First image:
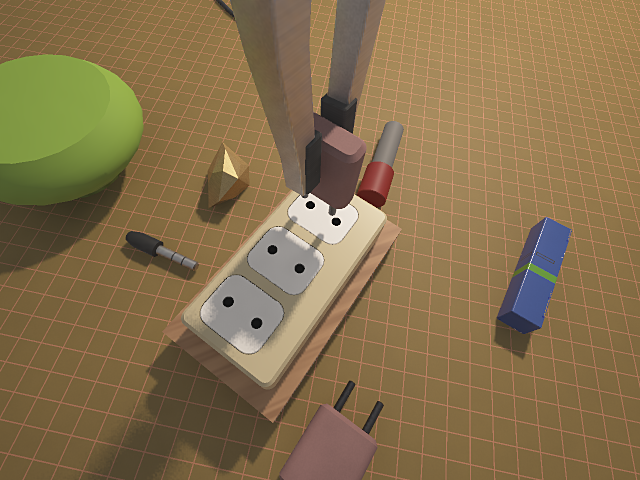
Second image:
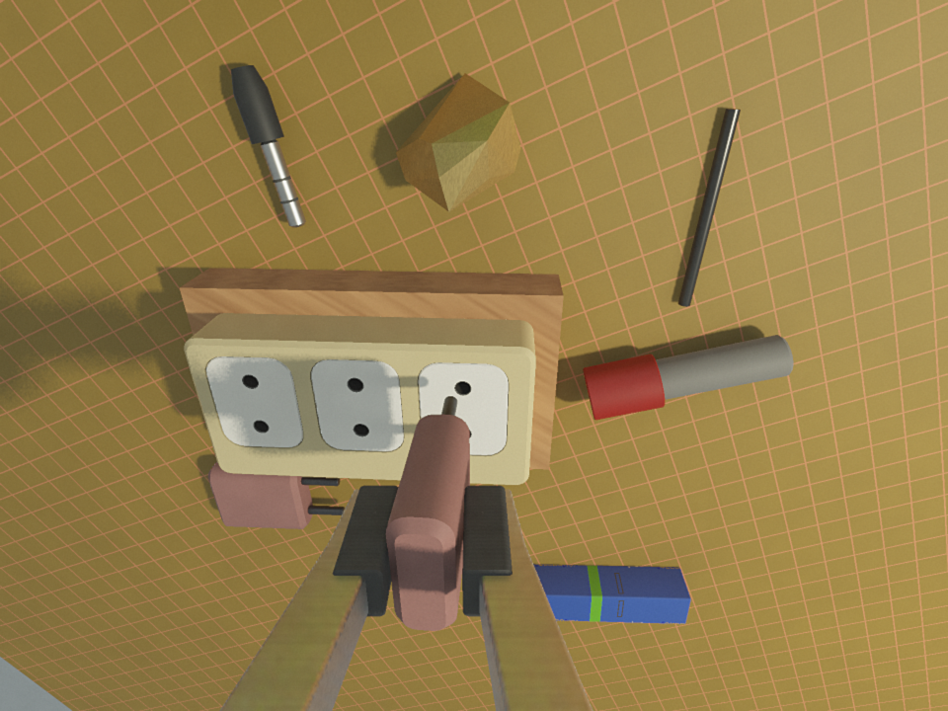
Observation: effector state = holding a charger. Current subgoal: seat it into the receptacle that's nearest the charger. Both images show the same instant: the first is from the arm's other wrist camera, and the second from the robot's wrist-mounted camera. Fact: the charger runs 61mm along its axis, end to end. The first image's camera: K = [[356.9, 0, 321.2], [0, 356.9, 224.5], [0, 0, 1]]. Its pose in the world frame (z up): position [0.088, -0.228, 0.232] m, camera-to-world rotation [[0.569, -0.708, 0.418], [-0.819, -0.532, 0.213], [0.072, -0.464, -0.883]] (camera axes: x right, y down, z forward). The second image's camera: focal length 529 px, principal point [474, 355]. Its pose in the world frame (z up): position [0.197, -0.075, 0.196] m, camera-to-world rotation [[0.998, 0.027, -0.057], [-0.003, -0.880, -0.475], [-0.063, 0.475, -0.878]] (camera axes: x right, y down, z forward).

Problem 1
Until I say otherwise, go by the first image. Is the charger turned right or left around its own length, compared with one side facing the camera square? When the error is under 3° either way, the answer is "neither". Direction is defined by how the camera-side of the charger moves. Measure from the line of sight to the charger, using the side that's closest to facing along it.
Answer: Left

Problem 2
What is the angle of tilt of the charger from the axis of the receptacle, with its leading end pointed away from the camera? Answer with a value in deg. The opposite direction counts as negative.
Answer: 1

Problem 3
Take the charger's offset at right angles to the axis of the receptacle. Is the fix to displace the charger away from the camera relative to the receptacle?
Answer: Yes

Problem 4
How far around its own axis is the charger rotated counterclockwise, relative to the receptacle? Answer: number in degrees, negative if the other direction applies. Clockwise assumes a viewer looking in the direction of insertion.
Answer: 0
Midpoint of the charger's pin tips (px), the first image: [318, 204]
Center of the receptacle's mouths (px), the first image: [323, 213]
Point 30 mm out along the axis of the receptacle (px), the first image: [327, 185]
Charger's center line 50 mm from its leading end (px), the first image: [324, 147]
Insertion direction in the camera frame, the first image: [-0.07, 0.46, 0.88]
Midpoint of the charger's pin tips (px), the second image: [451, 425]
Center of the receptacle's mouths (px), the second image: [463, 411]
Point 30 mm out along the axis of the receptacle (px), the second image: [455, 469]
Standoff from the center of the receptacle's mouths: 11.7 mm
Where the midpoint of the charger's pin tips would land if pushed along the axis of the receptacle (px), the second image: [455, 405]
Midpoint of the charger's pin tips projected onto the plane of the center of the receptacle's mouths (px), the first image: [317, 214]
